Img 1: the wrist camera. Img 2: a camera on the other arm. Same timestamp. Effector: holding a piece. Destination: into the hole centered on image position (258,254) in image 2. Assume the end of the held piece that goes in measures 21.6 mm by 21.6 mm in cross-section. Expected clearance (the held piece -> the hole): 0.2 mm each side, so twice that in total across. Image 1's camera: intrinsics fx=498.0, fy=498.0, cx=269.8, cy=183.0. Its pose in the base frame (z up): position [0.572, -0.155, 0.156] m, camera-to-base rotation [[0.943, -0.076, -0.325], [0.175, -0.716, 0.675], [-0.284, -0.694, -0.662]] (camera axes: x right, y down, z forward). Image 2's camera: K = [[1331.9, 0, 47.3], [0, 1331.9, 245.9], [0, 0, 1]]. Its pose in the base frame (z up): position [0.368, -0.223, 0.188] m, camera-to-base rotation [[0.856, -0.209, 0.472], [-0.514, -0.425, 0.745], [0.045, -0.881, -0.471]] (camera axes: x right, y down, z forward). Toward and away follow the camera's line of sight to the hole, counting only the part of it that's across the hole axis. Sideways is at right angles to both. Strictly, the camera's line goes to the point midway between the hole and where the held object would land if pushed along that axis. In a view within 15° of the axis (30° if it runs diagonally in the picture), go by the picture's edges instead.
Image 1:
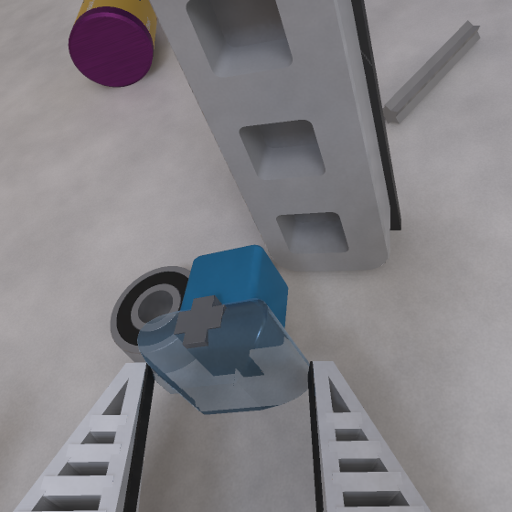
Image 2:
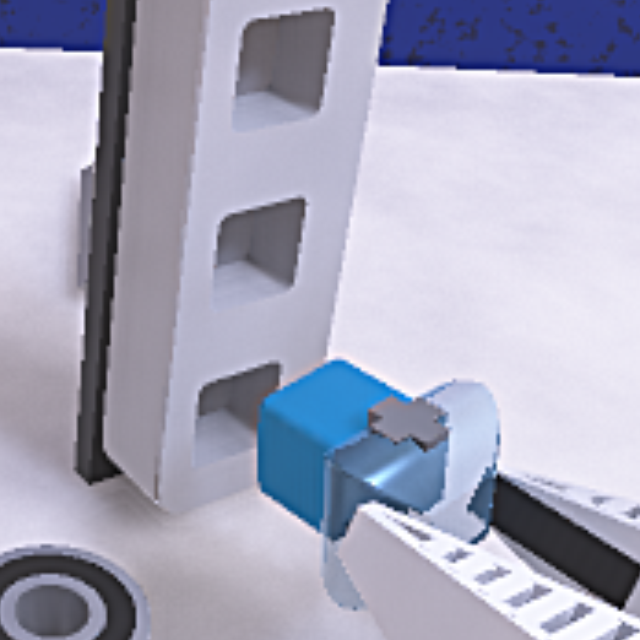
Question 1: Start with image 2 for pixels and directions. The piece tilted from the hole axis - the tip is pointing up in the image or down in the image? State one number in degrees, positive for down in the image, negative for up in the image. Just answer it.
5
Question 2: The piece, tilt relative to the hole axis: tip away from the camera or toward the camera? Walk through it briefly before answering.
If it were straight, the piece would be seen about 55° from end-on
It's seen about 57° from end-on
Its tail end leans 57 - 55 = 2° away from the camera, so its tip points toward the camera
=> toward
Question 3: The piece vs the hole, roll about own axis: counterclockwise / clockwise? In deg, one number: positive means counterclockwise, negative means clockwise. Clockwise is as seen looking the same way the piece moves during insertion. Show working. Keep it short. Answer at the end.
Across its tip, its midline runs from (258, 447) to (337, 400)
Matched to the hole, that would run from (258, 441) to (337, 405)
So it's rolled about 7° counterclockwise
=> 7
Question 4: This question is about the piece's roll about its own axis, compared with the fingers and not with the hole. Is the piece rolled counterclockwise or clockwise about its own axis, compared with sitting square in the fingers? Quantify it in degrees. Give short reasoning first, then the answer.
Across its tip, its midline runs from (258, 447) to (337, 400)
Square in the fingers, that would run from (262, 426) to (333, 420)
So it's rolled about 24° counterclockwise
=> counterclockwise, 24 degrees
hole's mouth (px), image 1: (283, 151)
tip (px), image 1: (242, 272)
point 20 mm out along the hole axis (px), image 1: (271, 202)
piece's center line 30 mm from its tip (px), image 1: (224, 373)
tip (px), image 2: (298, 423)
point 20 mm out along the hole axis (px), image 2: (325, 300)
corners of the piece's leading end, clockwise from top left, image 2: (258, 401), (339, 355), (336, 443), (258, 490)
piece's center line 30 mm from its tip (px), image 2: (429, 506)
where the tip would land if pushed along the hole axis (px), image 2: (200, 344)
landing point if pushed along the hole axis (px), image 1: (261, 194)
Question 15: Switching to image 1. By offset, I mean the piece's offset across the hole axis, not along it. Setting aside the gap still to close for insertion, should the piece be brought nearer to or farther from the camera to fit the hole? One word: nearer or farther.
nearer
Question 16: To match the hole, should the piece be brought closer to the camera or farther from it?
Closer
